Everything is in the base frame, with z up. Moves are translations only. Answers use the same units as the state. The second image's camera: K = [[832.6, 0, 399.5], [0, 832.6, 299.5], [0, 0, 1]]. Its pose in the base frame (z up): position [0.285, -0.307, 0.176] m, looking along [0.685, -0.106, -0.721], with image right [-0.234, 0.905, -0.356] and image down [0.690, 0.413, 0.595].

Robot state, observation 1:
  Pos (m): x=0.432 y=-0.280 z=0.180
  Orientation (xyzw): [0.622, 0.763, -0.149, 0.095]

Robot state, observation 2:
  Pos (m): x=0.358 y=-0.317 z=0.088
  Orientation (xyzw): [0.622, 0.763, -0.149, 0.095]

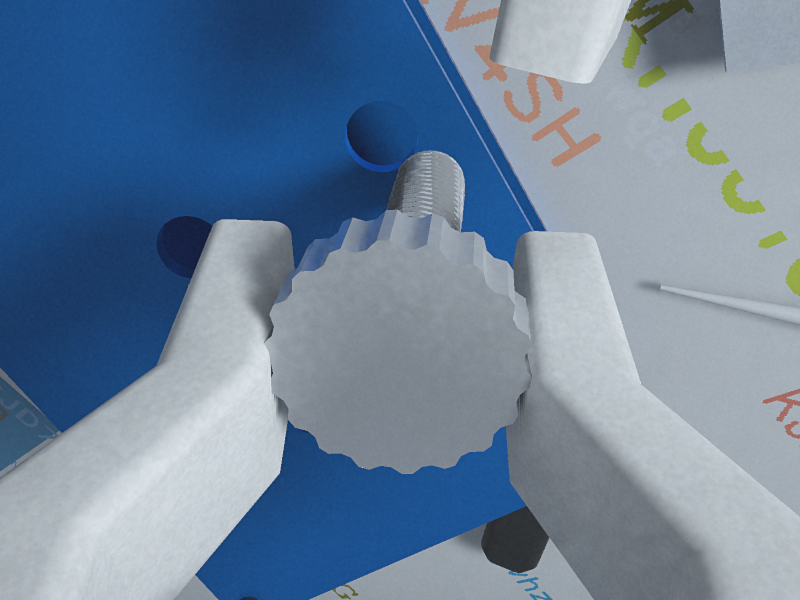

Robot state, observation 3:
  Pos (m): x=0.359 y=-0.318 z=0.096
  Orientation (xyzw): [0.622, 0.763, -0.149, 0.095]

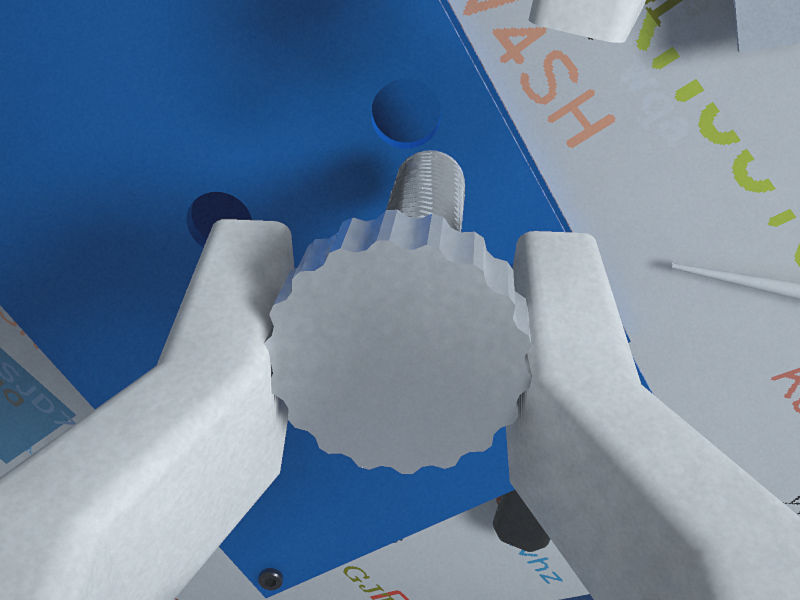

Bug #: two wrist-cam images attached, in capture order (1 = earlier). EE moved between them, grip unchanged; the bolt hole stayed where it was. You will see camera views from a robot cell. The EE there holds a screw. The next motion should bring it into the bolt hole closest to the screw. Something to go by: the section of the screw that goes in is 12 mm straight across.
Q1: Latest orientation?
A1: [0.622, 0.763, -0.149, 0.095]
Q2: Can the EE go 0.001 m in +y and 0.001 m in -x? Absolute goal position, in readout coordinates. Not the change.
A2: x=0.358 y=-0.317 z=0.096
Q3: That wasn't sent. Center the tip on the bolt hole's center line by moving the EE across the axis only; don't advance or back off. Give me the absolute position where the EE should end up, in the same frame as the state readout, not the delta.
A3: x=0.354 y=-0.324 z=0.096
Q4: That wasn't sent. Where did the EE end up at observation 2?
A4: x=0.358 y=-0.317 z=0.088
